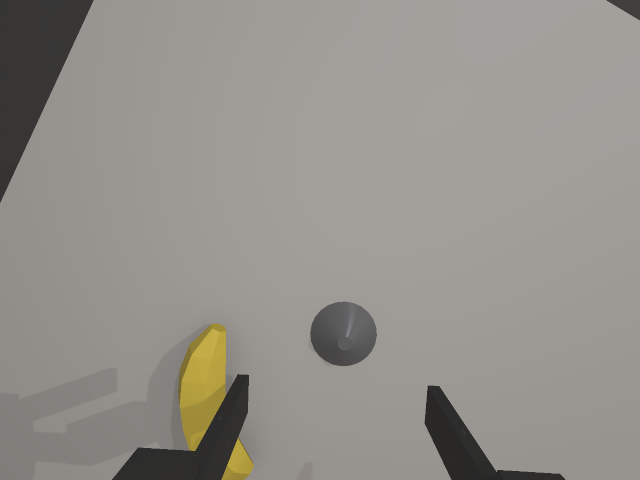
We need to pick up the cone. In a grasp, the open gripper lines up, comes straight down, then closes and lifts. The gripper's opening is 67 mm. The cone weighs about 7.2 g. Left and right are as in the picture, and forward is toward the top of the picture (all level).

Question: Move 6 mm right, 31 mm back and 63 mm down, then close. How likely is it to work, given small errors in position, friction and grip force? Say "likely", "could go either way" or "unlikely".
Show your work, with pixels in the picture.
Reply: Open fingertips: (287, 379) and (399, 385)
Their height above the table: 12 mm
Way in: clear.
Between the pads: nothing. They close 9 mm short of it.
Answer: unlikely

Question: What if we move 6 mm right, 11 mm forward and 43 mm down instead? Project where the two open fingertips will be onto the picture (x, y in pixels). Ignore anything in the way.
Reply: (280, 323) and (409, 330)

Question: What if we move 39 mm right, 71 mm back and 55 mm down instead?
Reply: (342, 454) and (457, 461)

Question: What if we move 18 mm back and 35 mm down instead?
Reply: (267, 385) and (400, 393)

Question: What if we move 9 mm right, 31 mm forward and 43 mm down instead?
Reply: (286, 285) and (416, 292)

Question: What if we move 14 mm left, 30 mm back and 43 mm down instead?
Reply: (244, 398) and (370, 406)

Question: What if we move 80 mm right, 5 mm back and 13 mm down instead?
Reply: (447, 388) and (607, 397)

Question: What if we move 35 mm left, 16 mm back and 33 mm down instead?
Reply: (196, 382) and (330, 390)

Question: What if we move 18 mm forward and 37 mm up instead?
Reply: (211, 410) and (475, 426)
